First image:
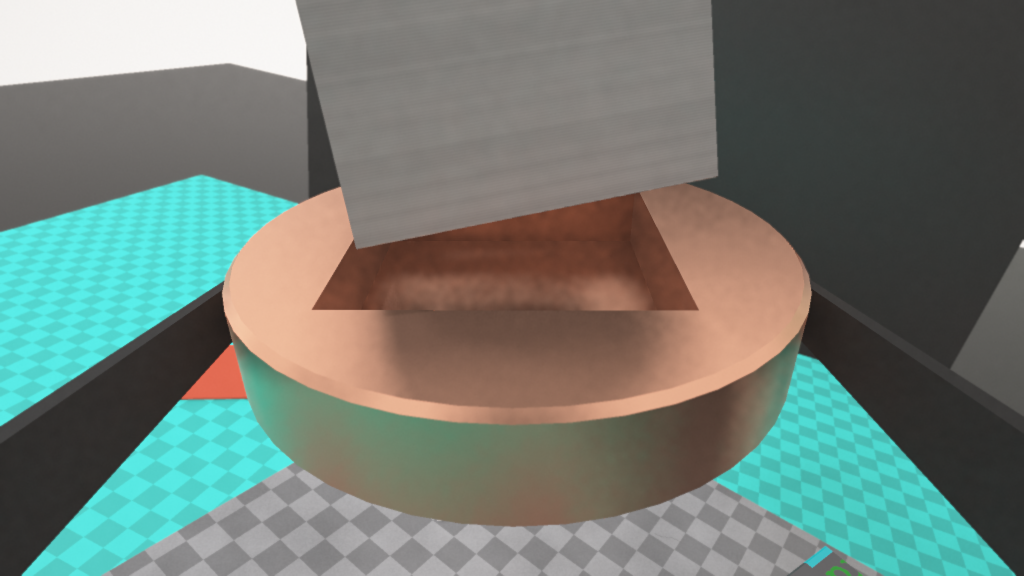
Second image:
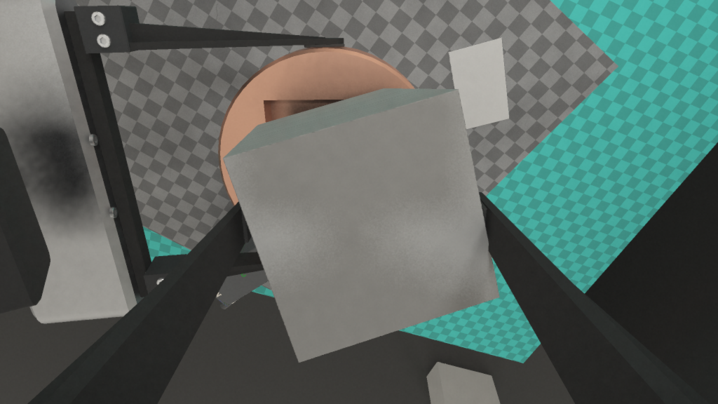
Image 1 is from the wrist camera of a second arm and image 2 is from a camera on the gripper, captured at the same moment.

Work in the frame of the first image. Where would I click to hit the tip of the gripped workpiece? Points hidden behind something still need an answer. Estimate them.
(506, 185)
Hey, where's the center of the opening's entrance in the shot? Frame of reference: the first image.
(508, 233)
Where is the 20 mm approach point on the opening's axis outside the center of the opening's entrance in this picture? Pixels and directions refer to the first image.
(507, 127)
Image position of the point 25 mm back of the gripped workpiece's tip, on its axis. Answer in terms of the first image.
(484, 44)
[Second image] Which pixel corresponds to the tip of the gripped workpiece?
(339, 168)
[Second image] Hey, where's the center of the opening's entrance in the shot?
(332, 163)
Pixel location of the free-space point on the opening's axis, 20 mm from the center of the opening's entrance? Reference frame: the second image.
(329, 178)
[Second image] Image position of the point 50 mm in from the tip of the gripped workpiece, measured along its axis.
(353, 195)
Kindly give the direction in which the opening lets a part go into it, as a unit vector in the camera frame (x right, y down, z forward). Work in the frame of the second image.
[0.01, -0.40, 0.92]
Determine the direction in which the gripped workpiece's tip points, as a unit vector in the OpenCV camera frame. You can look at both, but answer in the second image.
[-0.14, -0.26, 0.96]
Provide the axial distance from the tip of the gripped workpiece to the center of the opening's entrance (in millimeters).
8.3 mm
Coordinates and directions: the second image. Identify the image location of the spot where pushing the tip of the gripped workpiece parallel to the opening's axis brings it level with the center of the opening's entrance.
(340, 162)
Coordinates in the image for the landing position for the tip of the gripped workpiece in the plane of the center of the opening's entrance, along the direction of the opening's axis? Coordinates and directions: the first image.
(506, 226)
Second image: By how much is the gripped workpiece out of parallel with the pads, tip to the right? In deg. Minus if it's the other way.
-8
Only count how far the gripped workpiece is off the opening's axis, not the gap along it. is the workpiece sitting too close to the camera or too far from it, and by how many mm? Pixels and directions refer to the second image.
too close to the camera, 1.0 mm
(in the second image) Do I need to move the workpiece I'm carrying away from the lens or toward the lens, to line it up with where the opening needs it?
I need to move it away from the lens.
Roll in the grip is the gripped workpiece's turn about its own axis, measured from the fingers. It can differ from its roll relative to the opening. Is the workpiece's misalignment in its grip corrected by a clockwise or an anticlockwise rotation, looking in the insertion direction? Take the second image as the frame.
Clockwise
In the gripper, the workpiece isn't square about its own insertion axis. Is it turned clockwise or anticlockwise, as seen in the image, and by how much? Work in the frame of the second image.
anticlockwise, 15°
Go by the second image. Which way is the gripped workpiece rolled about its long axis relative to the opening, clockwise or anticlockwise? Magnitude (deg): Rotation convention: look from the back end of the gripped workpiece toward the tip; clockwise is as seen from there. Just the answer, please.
anticlockwise, 14°
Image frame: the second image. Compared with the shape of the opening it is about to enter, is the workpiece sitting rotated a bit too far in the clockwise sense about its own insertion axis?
No
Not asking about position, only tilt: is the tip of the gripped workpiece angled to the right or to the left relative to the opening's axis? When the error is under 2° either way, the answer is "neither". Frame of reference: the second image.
left
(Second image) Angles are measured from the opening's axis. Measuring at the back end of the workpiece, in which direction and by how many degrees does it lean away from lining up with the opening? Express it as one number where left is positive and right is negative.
-7°
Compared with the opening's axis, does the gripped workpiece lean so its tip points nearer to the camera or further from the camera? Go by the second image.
further
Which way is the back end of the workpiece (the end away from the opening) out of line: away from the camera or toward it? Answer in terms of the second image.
Toward it
